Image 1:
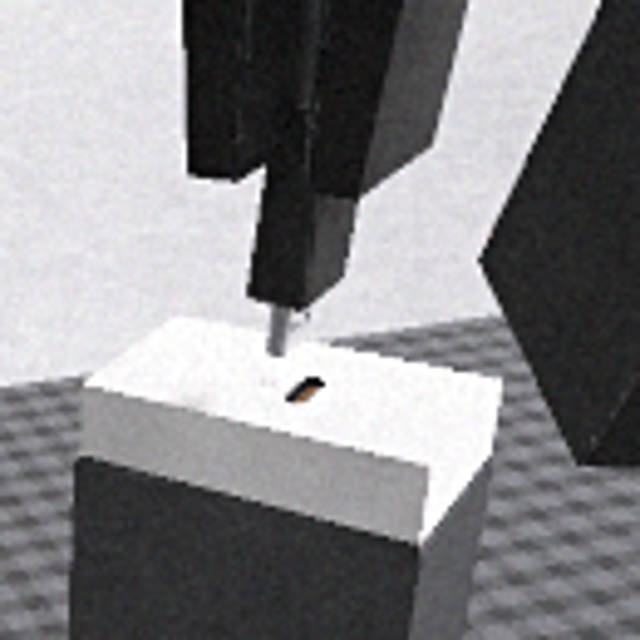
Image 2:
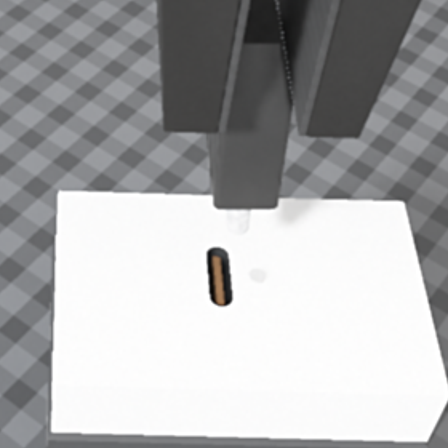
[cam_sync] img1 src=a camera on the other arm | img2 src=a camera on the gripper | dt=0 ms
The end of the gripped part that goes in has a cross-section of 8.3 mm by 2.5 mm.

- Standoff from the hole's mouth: 6.9 mm
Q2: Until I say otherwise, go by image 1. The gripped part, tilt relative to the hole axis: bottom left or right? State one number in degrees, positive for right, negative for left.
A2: -3.6
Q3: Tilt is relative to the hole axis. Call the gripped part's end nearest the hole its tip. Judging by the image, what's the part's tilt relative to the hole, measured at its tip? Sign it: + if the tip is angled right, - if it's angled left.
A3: -3.6°
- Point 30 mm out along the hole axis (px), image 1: (331, 140)
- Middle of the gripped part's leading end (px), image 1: (285, 345)
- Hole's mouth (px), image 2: (219, 276)
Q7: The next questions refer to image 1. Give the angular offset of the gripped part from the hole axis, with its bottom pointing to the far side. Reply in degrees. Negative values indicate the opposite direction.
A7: +1.1
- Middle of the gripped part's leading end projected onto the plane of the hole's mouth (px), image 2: (227, 246)
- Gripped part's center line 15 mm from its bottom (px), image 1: (307, 221)
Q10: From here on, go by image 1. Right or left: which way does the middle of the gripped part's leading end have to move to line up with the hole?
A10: Right
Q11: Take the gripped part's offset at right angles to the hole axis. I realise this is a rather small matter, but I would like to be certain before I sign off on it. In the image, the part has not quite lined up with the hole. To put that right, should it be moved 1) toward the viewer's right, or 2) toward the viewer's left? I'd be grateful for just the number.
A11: 1
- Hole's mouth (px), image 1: (304, 390)
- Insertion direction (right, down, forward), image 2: [-0.04, 0.69, 0.72]
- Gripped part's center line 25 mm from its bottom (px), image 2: (253, 40)
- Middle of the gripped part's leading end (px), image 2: (235, 207)
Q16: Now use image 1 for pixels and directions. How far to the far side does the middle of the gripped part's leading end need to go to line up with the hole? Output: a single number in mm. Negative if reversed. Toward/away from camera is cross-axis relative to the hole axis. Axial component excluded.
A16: +3.7
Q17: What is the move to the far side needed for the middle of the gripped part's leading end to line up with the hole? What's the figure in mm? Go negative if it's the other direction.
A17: +3.7
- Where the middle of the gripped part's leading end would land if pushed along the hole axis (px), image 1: (279, 400)
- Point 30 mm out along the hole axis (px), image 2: (258, 85)
